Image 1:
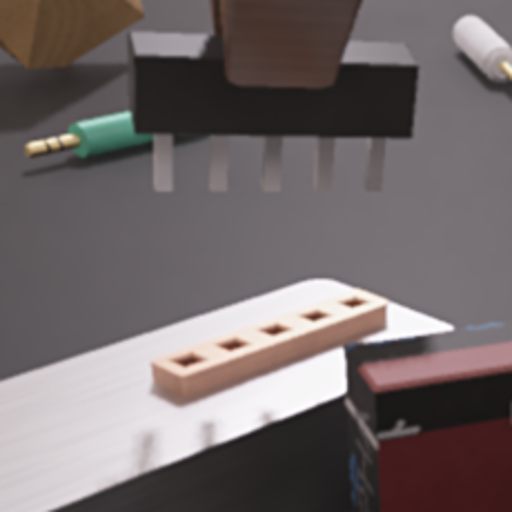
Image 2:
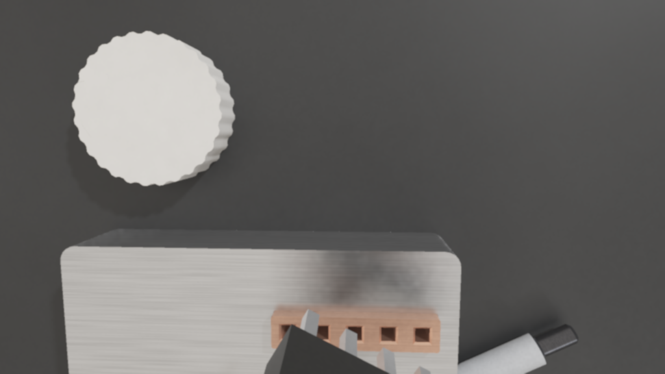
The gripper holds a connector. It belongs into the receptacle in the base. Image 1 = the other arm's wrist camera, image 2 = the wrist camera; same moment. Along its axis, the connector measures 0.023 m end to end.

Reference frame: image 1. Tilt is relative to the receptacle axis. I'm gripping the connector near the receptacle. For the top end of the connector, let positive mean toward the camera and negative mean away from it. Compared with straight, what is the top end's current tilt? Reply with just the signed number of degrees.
9

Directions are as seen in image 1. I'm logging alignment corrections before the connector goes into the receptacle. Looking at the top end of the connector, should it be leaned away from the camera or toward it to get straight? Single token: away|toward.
away

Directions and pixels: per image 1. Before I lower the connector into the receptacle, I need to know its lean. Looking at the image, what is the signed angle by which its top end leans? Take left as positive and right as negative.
-6°

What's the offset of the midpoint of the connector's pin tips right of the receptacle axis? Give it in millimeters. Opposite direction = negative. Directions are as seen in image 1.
1.0

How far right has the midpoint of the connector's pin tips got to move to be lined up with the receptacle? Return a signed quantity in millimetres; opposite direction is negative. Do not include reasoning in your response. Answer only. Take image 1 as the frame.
-1.0

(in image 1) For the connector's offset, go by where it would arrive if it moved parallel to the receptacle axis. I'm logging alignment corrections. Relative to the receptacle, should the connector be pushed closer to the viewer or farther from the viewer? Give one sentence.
It should be pushed closer to the viewer.

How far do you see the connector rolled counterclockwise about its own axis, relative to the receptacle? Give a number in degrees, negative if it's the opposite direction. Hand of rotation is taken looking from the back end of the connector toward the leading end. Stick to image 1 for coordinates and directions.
-29
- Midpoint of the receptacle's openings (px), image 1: (275, 329)
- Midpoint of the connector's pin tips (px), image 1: (270, 187)
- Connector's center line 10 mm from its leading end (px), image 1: (273, 129)
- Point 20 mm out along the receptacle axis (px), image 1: (265, 209)
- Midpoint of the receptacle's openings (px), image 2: (354, 334)
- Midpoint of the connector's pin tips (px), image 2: (385, 354)
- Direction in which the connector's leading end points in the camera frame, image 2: [0.06, -0.30, 0.95]
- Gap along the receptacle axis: 20.8 mm
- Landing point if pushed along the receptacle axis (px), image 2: (379, 310)
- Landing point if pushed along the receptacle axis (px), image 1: (280, 309)
